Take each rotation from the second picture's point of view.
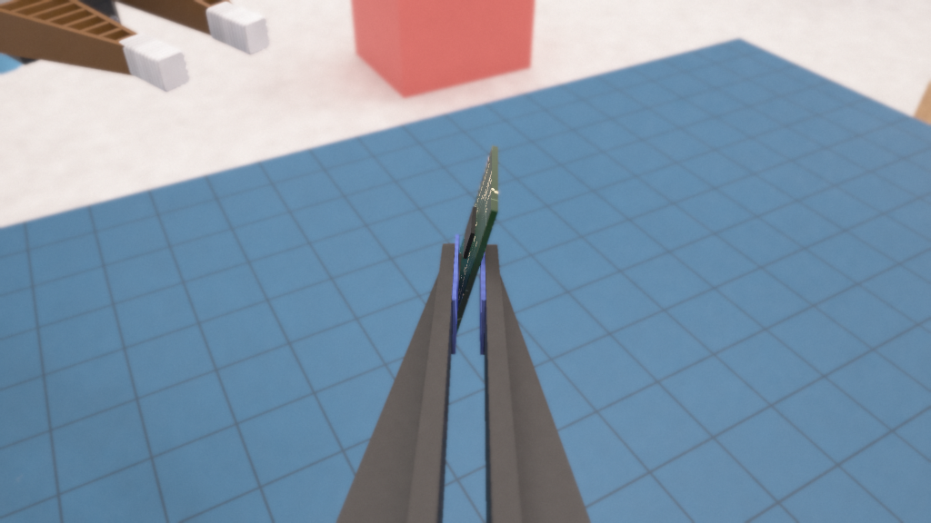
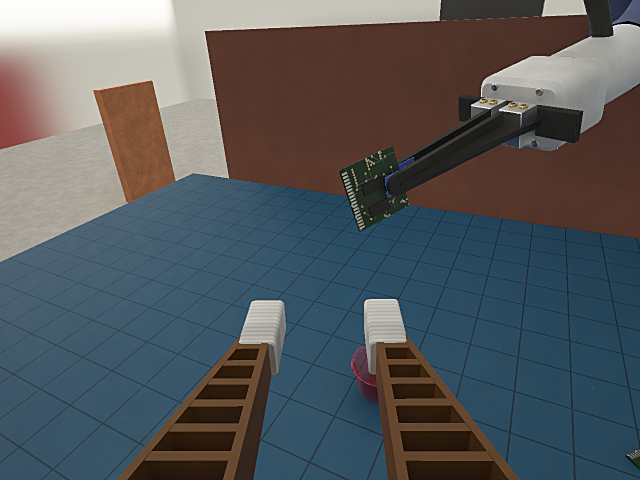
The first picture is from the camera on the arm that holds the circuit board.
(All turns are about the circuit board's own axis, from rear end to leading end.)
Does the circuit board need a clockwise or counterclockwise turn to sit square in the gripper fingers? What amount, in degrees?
14.7° clockwise
